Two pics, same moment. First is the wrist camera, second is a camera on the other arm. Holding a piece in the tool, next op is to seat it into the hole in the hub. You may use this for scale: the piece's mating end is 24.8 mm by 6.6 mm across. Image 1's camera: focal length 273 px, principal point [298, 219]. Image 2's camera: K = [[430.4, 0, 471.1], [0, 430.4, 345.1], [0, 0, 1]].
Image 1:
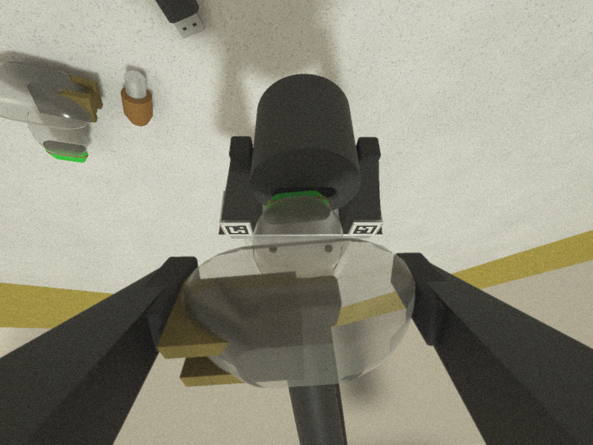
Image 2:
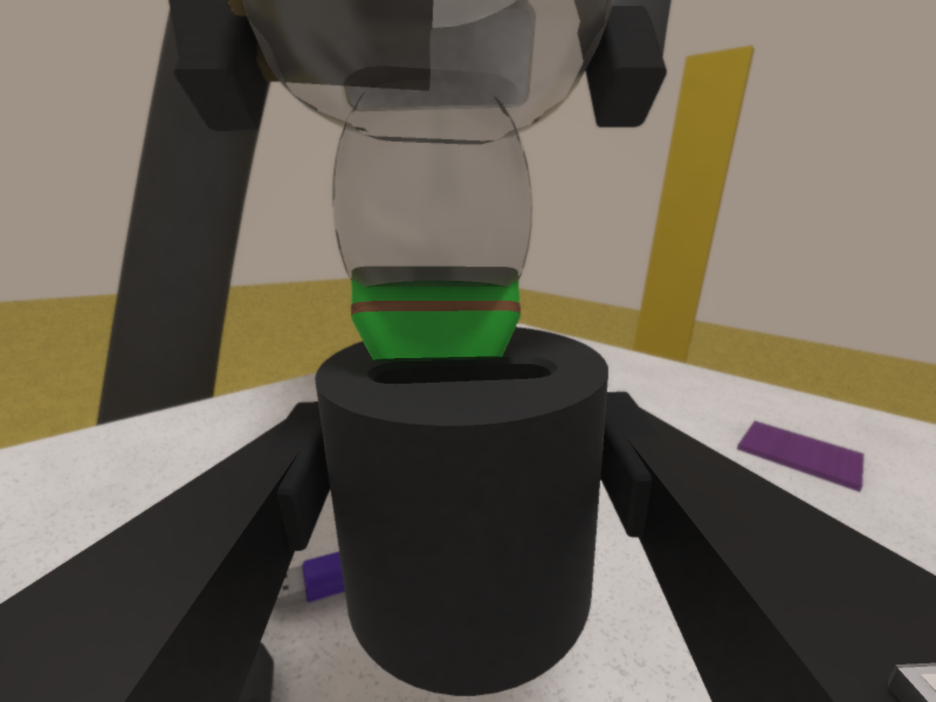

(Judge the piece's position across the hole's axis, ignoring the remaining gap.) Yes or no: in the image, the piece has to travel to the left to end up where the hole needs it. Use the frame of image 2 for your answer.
No

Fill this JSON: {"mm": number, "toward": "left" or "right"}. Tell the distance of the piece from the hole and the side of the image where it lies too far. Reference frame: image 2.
{"mm": 3.5, "toward": "left"}

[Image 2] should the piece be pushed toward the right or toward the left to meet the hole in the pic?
toward the right

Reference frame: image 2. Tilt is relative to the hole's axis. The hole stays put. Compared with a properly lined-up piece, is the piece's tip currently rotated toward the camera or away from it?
The tip is rotated 24° toward the camera.

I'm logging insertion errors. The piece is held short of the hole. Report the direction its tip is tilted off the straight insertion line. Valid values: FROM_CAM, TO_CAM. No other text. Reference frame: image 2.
TO_CAM
